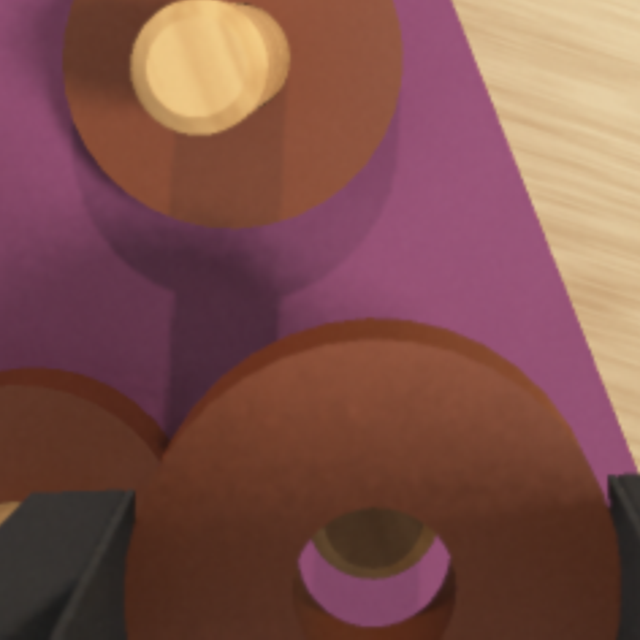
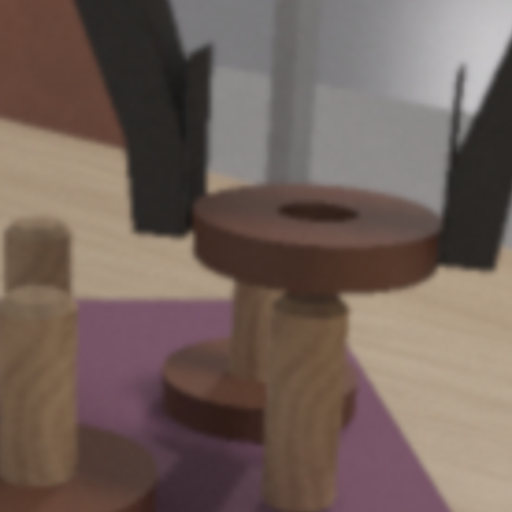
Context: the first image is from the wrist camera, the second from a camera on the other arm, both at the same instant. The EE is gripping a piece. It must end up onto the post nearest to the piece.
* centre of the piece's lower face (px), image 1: (374, 549)
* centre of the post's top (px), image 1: (373, 518)
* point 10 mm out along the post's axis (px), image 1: (374, 560)
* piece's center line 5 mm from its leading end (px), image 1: (374, 572)
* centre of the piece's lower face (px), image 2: (314, 257)
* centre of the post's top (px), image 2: (312, 295)
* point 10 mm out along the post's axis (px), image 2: (315, 243)
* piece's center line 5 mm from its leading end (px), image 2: (316, 231)
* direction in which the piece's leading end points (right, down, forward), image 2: [-0.05, 0.94, 0.34]
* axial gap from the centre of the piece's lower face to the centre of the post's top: 7.4 mm
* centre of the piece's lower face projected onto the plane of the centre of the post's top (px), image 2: (312, 296)
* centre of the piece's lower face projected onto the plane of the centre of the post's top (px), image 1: (373, 518)
